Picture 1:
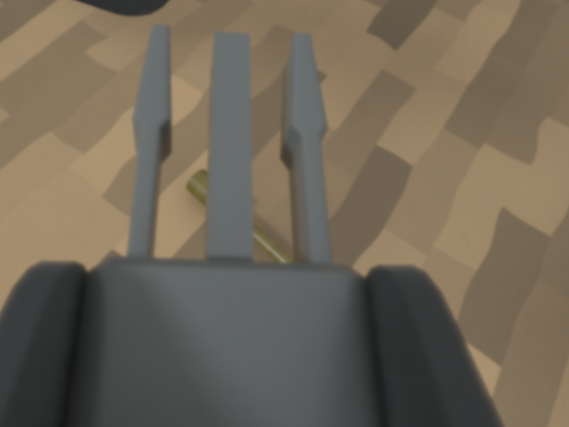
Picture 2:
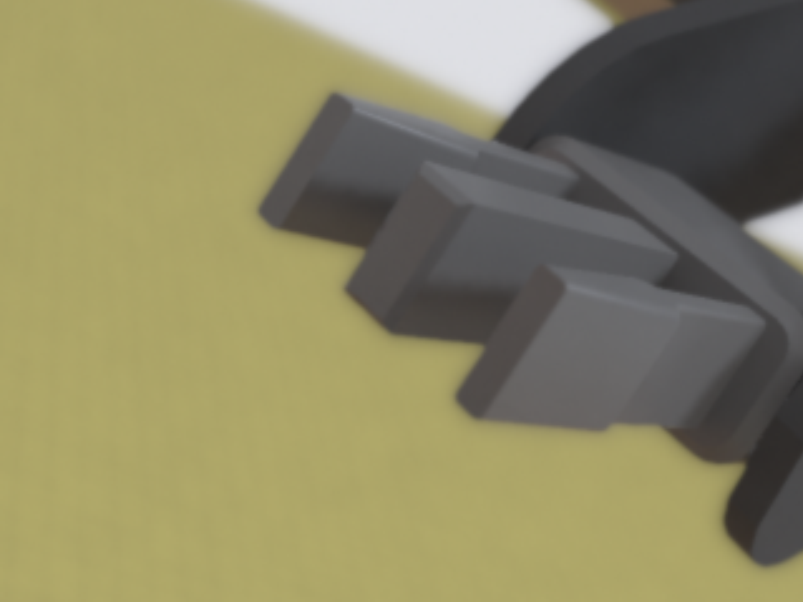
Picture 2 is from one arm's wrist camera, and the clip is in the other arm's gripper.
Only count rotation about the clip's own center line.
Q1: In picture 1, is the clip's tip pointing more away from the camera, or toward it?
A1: Away

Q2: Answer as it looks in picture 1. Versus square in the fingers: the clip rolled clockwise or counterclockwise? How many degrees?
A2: Clockwise, 4°

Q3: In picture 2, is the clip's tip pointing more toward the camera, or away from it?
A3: Toward

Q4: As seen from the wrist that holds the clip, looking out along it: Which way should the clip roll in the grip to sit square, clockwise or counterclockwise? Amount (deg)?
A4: Counterclockwise, 4°
